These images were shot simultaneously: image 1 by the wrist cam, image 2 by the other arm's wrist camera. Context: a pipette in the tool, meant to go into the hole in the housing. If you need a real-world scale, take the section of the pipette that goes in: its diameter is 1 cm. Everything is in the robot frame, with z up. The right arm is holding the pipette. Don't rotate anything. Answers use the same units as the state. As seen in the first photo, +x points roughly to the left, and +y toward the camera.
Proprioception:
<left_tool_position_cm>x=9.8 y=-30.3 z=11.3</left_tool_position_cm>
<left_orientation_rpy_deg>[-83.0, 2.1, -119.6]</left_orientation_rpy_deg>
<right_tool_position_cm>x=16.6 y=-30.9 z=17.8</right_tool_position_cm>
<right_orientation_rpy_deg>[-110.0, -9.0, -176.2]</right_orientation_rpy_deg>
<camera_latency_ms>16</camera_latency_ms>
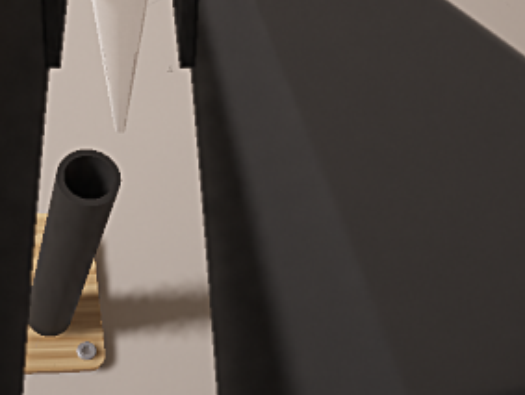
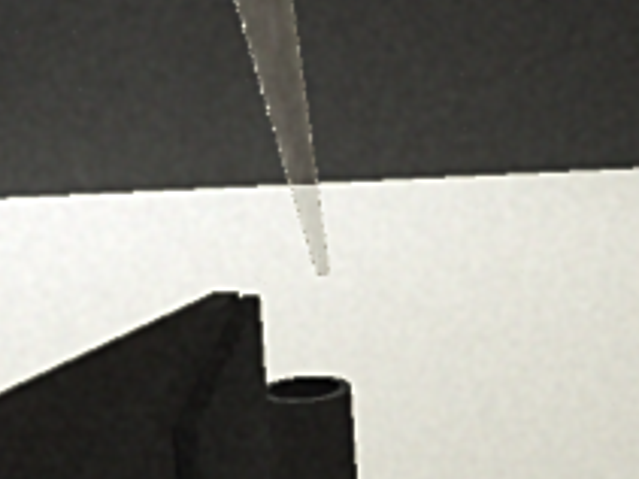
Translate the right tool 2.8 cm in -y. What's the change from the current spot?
x=0.0 y=-2.8 z=0.0
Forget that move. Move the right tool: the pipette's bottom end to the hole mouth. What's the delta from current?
x=0.4 y=0.3 z=-1.7
